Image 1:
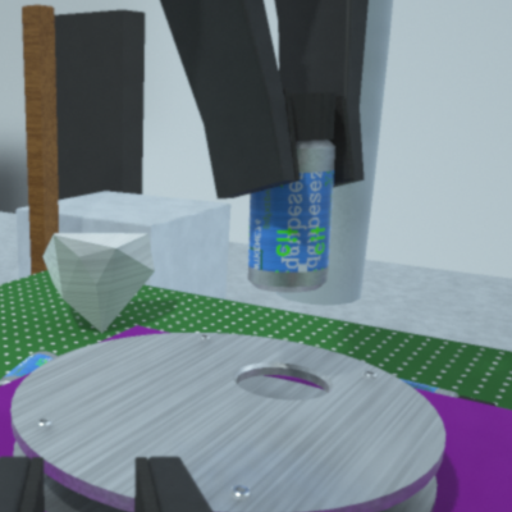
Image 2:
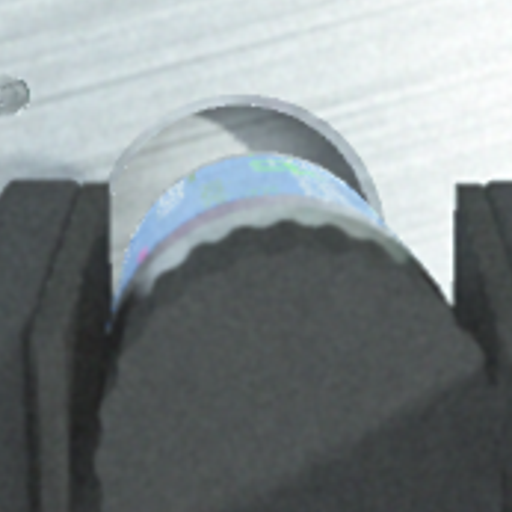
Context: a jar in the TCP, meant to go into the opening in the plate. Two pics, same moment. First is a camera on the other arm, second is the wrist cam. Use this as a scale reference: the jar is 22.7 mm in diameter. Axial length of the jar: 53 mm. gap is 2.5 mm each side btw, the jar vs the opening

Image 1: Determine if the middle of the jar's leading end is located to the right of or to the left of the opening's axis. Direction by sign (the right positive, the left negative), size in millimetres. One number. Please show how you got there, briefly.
Leading end at (286, 285), opening at (282, 380)
Gap along the axis ≈ 29.8 mm
Pushed straight in, it lands at (278, 378)
Its miss has a component of 3.7 px to the left
Scale that way ≈ 3.35 px/mm
Offset = 3.7 / 3.35 = 1.1 mm
=> -1.1
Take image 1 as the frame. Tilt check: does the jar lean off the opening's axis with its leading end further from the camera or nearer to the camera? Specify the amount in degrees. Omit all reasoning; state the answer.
3° nearer
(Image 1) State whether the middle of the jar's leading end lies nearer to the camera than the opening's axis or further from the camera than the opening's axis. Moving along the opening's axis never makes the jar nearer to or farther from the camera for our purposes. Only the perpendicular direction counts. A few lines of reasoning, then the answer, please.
Leading end at (286, 285), opening at (282, 380)
Gap along the axis ≈ 29.8 mm
Pushed straight in, it lands at (278, 378)
Its miss has a component of 1.0 px further from the camera
Scale that way ≈ 1.2 px/mm
Offset = 1.0 / 1.2 = 0.8 mm
=> Further
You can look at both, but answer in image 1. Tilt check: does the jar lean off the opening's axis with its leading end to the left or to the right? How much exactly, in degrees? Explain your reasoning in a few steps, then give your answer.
Leading end at (286, 285)
50 mm back along its center line: (294, 108)
If it were straight, that would be at (302, 108)
The difference has a component of 8.2 px to the left
At about 3.77 px/mm, that's 8.2 / 3.77 = 2.2 mm
Its tail end leans asin(2.2 / 50) = 3° that way, so its leading end points to the right
=> 3° right
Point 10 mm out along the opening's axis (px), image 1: (285, 349)
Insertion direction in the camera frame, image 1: [0.01, 0.94, 0.34]
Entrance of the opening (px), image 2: (239, 241)
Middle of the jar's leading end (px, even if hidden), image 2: (257, 285)
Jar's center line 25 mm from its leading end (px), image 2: (273, 345)
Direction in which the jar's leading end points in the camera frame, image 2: [-0.06, 0.05, 1.00]
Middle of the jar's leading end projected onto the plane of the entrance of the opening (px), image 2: (239, 255)
